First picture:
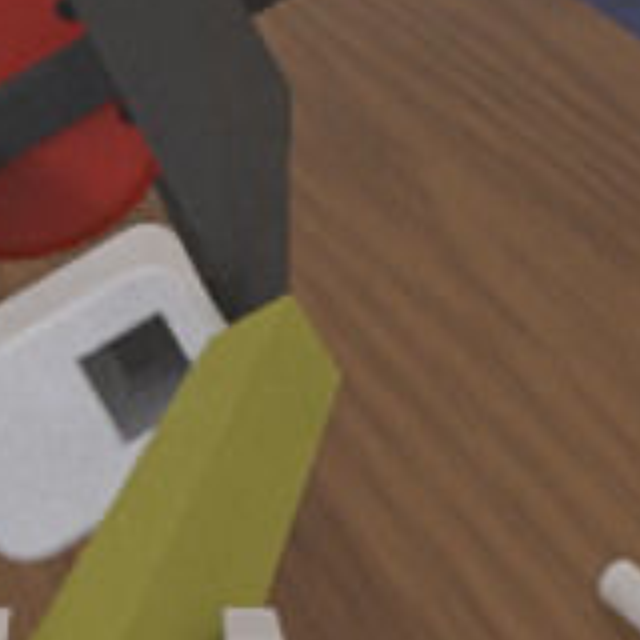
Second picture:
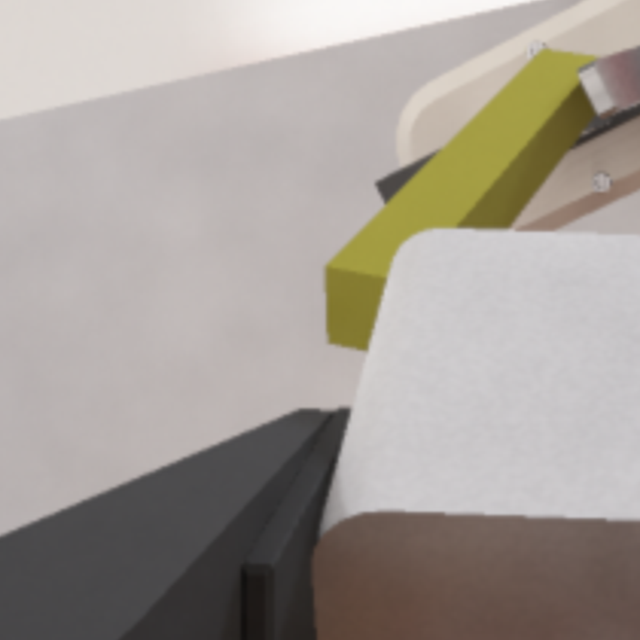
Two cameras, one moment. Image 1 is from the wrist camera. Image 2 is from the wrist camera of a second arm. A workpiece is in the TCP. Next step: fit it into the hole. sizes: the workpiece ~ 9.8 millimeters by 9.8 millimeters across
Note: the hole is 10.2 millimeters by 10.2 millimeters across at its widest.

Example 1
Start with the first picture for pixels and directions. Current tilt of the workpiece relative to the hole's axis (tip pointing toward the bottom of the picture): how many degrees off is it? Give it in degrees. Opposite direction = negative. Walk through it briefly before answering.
Tip at [275, 356]
50 mm back along its center line: [176, 569]
If it were straight, that would be at [326, 473]
The difference has a component of 102.5 px toward the bottom of the picture
At about 13.49 px/mm, that's 102.5 / 13.49 = 7.6 mm
Its back end leans asin(7.6 / 50) = 9° that way, so its tip points toward the top of the picture
Answer: -9

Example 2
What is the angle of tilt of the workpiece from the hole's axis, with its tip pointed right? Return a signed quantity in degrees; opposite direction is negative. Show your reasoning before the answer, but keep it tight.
Tip at [275, 356]
50 mm back along its center line: [176, 569]
If it were straight, that would be at [326, 473]
The difference has a component of 148.7 px left
At about 13.49 px/mm, that's 148.7 / 13.49 = 11.0 mm
Its back end leans asin(11.0 / 50) = 13° that way, so its tip points right
Answer: +13

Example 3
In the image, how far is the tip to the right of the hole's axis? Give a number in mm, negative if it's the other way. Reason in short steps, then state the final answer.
Tip at [275, 356], hole at [143, 379]
Gap along the axis ≈ 6.0 mm
Pushed straight in, it lands at [270, 346]
Its miss has a component of 127.1 px right
Scale that way ≈ 9.6 px/mm
Offset = 127.1 / 9.6 = 13.2 mm
Answer: +13.2

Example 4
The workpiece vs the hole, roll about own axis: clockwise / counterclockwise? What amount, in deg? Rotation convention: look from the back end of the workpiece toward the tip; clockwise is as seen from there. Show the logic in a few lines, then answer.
Across its tip, its midline runs from [249, 315] to [300, 397]
Matched to the hole, that would run from [250, 314] to [299, 397]
So it's rolled about 1° counterclockwise
Answer: 1° counterclockwise

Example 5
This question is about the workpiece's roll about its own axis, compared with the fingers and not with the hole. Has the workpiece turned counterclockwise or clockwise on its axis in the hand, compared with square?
Counterclockwise

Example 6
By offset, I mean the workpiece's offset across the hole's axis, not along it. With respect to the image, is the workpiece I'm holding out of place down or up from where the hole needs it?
up

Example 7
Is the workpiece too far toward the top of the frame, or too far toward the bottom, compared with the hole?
Too far toward the top
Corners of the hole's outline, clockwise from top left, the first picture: [76, 362], [160, 312], [210, 396], [126, 446]
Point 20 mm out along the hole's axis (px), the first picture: [144, 418]
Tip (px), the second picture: [367, 313]
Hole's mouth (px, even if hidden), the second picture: [485, 316]
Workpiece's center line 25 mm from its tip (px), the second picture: [449, 219]
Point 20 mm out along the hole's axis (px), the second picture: [496, 227]
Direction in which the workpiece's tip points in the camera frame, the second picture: [-0.29, 0.42, -0.86]
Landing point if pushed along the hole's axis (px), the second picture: [358, 343]
